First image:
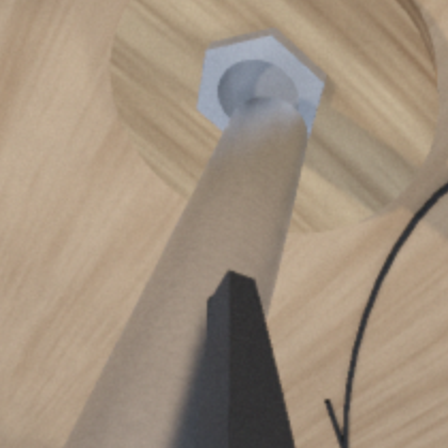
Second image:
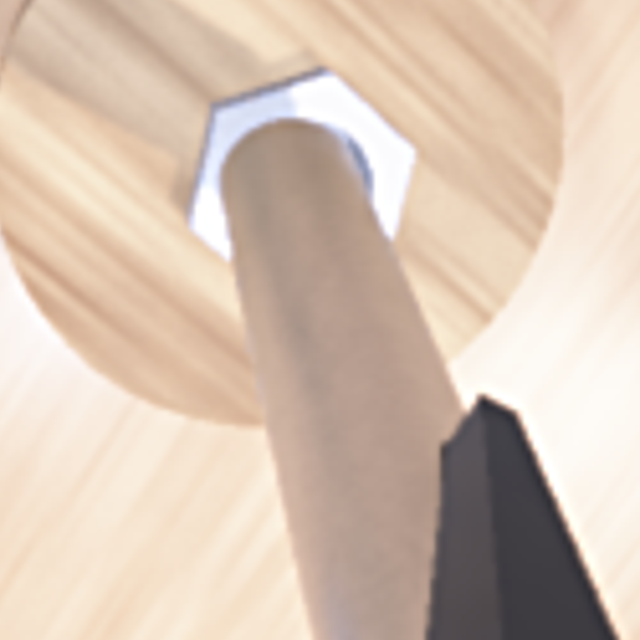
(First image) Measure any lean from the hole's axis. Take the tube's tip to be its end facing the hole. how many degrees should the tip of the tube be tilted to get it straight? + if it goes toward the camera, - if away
+9.2°
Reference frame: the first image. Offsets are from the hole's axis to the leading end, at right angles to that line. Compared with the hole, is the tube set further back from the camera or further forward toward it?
Further back
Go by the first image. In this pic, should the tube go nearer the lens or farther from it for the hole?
Nearer
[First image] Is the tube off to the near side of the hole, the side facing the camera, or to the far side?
far
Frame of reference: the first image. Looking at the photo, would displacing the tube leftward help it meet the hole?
Yes
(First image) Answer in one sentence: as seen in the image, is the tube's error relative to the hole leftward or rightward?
Its error is rightward.
